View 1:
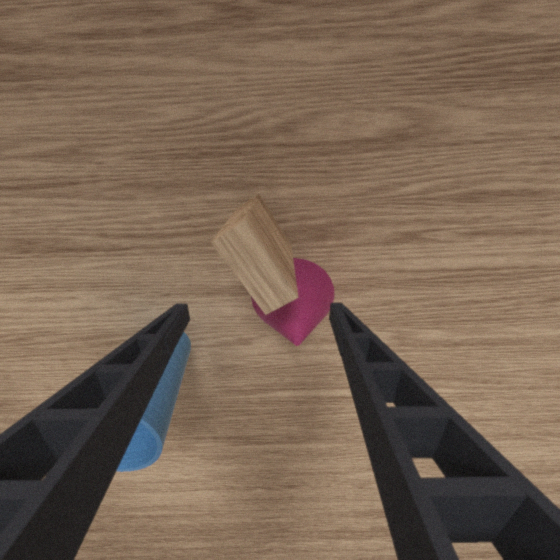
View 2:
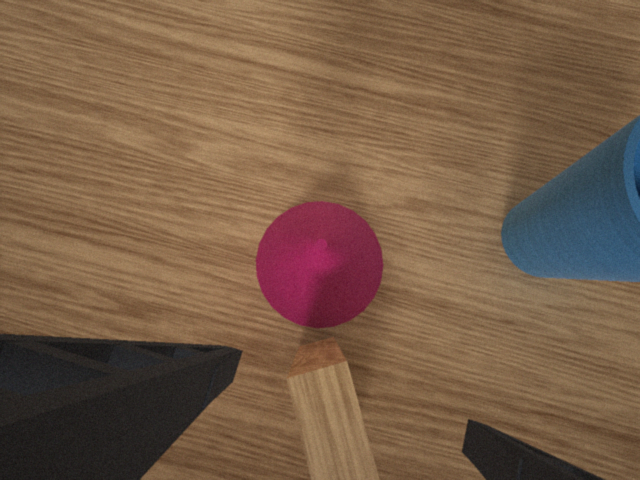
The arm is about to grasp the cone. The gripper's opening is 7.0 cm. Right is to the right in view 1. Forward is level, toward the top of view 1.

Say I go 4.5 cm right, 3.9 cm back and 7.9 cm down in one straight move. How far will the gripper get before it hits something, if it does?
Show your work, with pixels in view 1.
Path of the gripper's tip: (259, 311) to (320, 299)
Height above the table: 10.0 cm to 2.1 cm
After 8.7 cm, a finger hits the cone at (271, 305).
Answer: About 8.7 cm
